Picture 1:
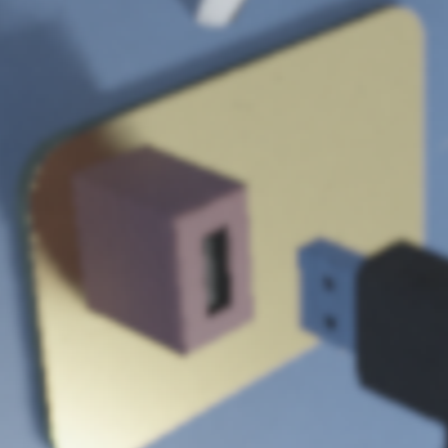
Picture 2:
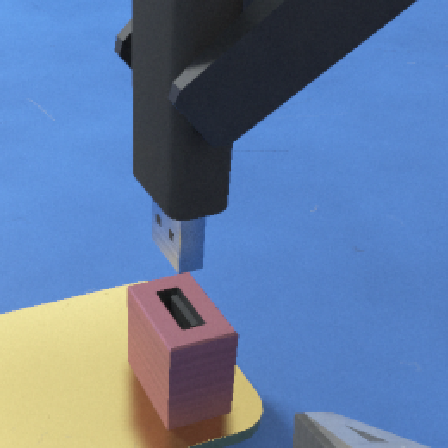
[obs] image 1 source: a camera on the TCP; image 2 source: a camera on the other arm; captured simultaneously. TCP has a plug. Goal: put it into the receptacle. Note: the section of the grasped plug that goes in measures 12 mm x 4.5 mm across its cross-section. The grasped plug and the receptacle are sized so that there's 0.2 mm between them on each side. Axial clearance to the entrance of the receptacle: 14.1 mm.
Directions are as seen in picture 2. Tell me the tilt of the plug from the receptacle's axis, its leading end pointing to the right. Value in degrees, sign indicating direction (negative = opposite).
0
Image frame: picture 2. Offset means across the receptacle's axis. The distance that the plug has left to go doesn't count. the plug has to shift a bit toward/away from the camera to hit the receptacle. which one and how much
away, 3.3 mm
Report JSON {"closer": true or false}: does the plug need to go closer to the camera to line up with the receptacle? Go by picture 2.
{"closer": false}
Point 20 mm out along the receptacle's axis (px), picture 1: (331, 322)
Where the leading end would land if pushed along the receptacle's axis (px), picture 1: (229, 248)
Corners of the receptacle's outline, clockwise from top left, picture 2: (154, 292), (178, 286), (206, 324), (181, 330)
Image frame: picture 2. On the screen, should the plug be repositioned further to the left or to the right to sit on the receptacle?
It should be repositioned further to the right.
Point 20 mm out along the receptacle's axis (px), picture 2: (183, 214)
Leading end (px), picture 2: (176, 253)
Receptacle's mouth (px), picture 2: (180, 307)
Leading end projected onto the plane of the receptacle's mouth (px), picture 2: (174, 318)
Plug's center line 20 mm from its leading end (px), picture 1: (430, 335)
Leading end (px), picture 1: (308, 282)
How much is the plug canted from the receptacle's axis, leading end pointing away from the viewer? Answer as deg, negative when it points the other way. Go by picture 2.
0
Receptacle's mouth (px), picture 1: (217, 272)
